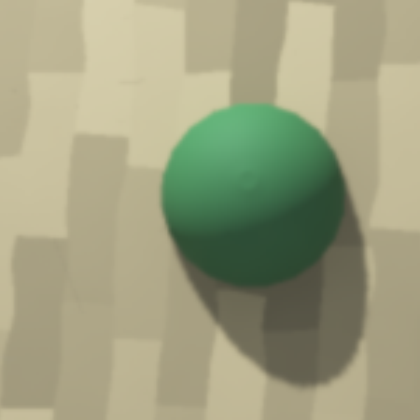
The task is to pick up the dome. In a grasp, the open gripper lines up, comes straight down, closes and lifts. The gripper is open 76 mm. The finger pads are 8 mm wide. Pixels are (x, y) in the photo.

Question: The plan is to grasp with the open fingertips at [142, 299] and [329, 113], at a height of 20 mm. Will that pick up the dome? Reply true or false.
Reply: false
